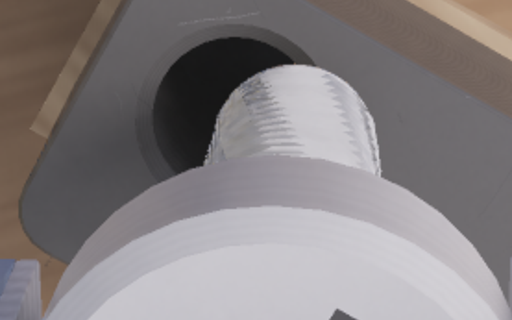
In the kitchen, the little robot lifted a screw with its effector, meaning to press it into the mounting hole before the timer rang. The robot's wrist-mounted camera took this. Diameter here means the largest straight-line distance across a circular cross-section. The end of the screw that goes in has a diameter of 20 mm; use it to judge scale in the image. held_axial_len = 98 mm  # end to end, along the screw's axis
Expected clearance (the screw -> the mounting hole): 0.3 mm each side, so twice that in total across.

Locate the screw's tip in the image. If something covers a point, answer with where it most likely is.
(294, 141)

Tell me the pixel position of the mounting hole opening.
(234, 122)

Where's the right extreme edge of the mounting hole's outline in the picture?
(318, 123)

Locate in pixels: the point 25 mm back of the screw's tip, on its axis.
(291, 196)

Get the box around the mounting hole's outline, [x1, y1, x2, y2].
[151, 40, 317, 201]

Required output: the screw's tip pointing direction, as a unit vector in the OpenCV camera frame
[0.06, -0.28, 0.96]

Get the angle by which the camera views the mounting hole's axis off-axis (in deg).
13

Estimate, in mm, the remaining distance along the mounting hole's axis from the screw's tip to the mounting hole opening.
Unclear when looking along the axis: about 0 to 8 mm. A look from the side would help.

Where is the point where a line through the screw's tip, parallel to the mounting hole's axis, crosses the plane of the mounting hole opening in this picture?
(294, 132)

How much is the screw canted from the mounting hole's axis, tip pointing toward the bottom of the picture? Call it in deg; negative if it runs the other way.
0

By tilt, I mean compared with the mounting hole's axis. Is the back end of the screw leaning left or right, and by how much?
Left, 2°

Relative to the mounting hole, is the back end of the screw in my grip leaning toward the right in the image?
No

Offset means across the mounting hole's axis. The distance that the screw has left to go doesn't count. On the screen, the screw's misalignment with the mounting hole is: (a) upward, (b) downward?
(b) downward

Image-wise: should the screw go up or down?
Up

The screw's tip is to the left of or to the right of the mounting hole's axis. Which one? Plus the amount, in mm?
7 mm right

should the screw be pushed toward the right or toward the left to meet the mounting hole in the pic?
toward the left

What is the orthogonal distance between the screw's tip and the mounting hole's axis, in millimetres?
8
